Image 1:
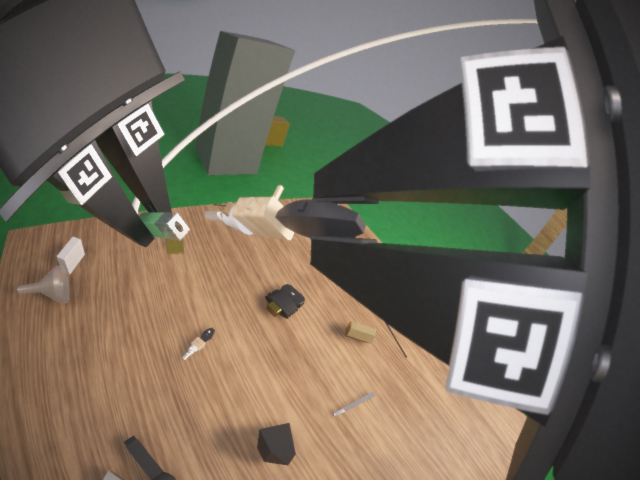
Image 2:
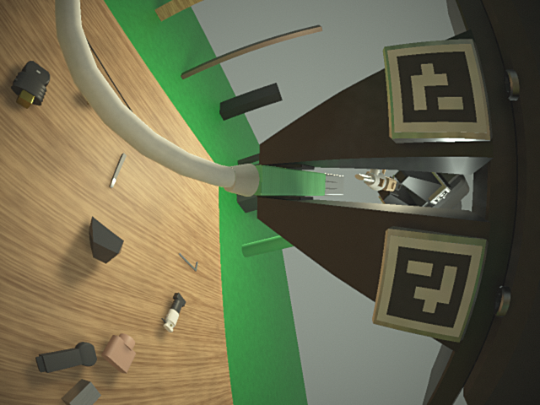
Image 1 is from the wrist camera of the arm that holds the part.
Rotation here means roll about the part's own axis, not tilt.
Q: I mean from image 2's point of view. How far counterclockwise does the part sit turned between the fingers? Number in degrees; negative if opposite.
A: 31
